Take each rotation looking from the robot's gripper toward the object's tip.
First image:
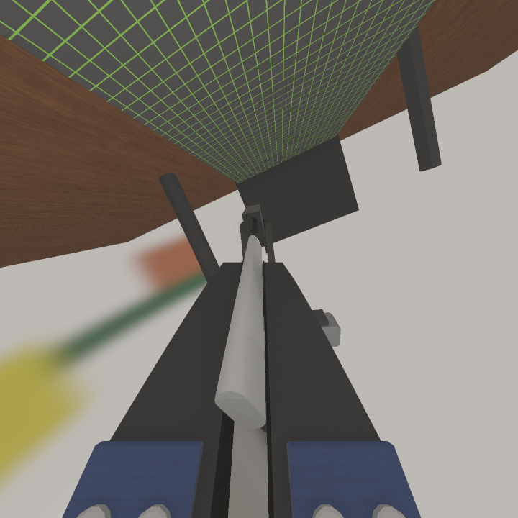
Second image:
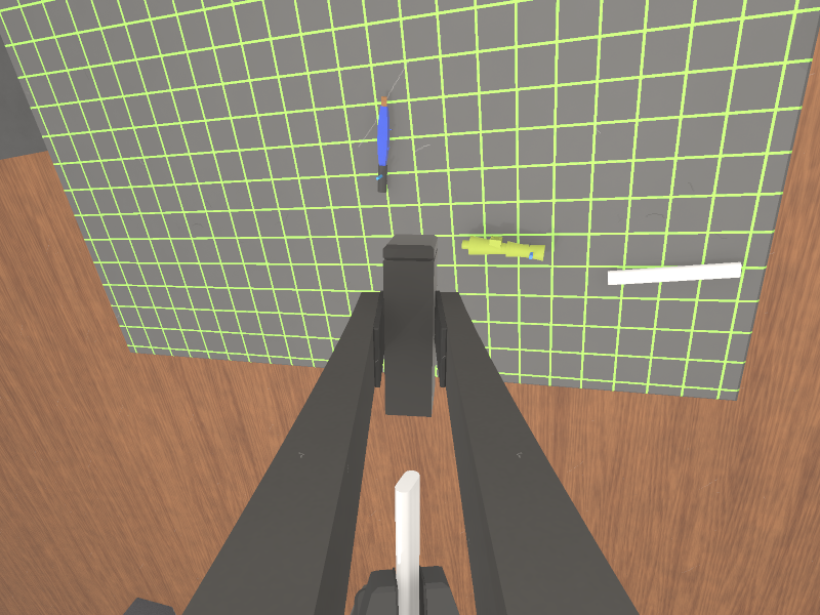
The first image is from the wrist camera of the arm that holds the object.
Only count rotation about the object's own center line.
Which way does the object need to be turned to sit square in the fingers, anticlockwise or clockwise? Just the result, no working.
Clockwise
